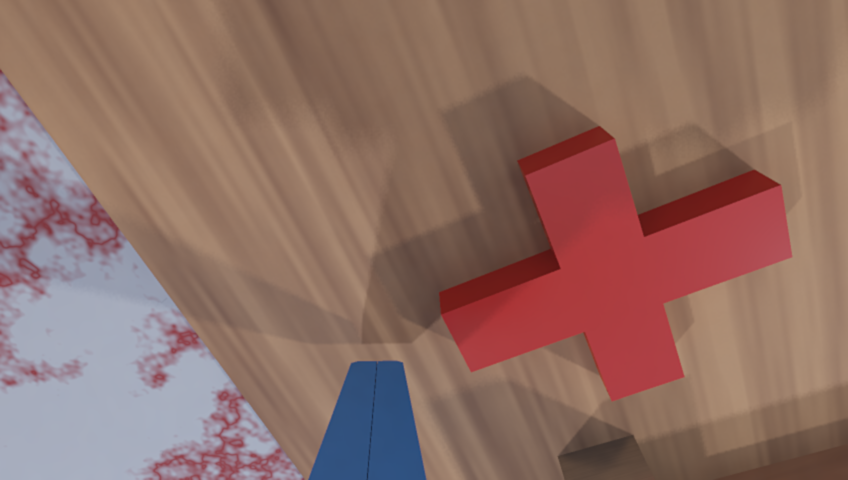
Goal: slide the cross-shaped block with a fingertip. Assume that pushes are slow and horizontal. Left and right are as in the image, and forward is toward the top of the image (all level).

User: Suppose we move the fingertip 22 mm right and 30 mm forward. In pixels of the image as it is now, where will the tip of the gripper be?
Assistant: [461, 270]

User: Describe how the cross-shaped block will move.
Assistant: It slides, and turns clockwise by about 15° (seen from above).
